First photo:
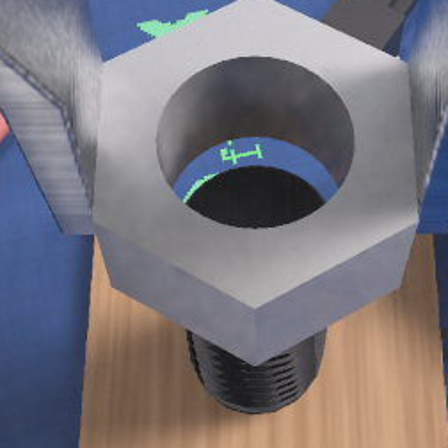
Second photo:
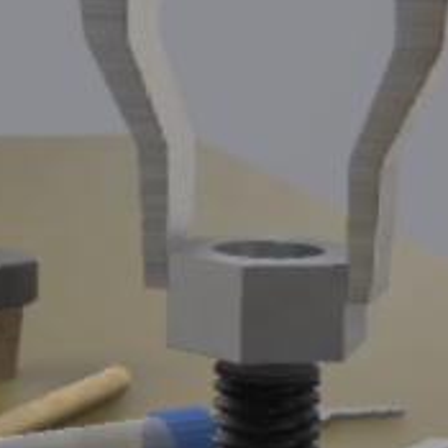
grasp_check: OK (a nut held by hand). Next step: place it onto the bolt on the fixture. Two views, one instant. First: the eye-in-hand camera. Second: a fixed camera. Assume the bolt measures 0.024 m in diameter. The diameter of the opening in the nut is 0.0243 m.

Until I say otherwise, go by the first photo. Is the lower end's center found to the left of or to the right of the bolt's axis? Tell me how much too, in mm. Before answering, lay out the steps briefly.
Lower end at (255, 213), bolt at (256, 234)
Gap along the axis ≈ 4.7 mm
Pushed straight on, it lands at (255, 228)
Its miss has a component of 0.6 px to the left
Scale that way ≈ 7.07 px/mm
Offset = 0.6 / 7.07 = 0.1 mm
Answer: Left, 0.1 mm
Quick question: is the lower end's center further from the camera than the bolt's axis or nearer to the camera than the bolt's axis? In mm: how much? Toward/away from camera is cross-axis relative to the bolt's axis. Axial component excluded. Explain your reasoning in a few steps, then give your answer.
The first photo: lower end at (255, 213), bolt at (256, 234)
The second photo: lower end at (266, 344), bolt at (267, 365)
Let g be the gap along the axis, d the offset away from the first photo's camera, and s the offset to the right in the first photo
s ≈ -0.1 mm
In the first photo it looks 2.9 mm out along the axis: 0.43 g + 0.9 d = 2.9
In the second photo it looks 4.4 mm out along the axis: 0.98 g - 0.2 d + 0.05 s = 4.4
Solving: g = 4.7 mm, d = 1.0 mm
Answer: Further, 1.0 mm
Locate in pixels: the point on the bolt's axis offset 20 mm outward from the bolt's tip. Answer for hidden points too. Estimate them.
(256, 166)
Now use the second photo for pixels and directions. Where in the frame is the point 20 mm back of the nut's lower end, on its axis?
(268, 251)
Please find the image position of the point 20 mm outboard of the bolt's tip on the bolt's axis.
(268, 272)
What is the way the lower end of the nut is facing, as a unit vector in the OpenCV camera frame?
[-0.02, 1.00, 0.03]
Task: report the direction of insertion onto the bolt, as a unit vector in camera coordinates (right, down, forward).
[-0.02, 1.00, 0.03]
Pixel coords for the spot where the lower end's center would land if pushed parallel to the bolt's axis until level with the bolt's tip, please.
(266, 366)
